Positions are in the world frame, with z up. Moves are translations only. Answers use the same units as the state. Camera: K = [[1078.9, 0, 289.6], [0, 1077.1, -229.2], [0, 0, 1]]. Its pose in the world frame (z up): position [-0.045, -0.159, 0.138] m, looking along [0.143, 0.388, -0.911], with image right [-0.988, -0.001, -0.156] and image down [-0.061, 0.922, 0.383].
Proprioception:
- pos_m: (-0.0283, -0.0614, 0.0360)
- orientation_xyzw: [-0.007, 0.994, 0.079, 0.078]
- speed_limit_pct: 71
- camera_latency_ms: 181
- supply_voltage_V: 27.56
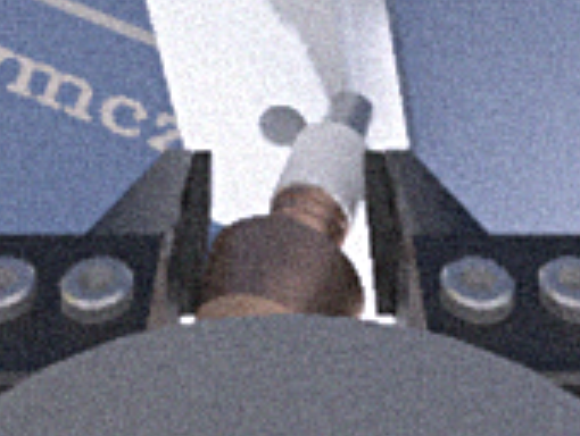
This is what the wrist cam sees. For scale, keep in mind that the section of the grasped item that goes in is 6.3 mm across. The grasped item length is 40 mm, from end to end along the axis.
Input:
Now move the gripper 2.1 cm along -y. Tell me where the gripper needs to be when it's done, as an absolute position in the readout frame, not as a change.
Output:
(-0.0283, -0.0824, 0.0360)

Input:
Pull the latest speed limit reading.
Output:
71%
